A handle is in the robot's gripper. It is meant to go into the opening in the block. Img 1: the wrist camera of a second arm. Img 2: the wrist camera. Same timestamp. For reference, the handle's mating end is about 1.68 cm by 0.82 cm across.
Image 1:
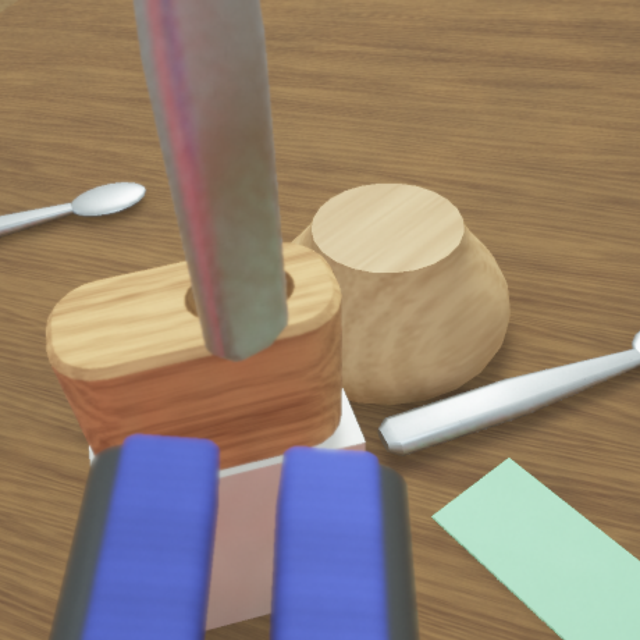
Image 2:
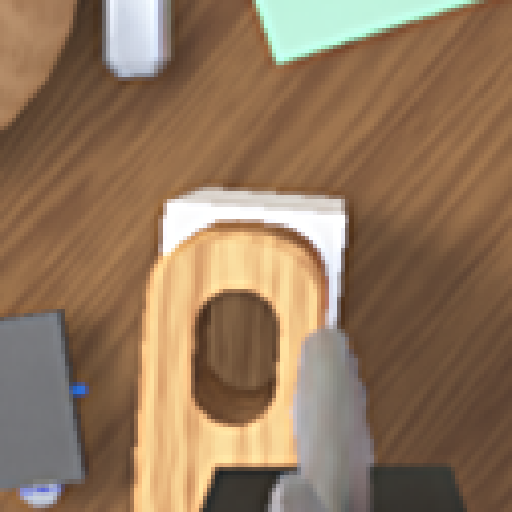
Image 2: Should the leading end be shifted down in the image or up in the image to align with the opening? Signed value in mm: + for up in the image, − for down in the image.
2.7
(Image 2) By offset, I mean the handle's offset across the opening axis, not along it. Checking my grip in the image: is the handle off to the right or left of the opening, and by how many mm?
Right, 15.8 mm
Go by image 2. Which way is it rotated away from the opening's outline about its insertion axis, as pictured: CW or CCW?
CCW
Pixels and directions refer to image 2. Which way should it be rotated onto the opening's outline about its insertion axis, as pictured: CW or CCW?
CW
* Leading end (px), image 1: (249, 345)
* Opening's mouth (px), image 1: (239, 291)
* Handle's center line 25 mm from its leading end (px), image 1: (232, 234)
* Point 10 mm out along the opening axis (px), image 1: (233, 251)
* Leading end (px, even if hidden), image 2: (333, 374)
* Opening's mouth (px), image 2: (235, 357)
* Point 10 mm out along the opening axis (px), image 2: (231, 367)
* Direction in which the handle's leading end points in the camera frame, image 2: [0.00, -0.21, 0.98]
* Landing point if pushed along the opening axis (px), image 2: (333, 374)
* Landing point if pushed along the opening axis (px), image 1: (249, 346)
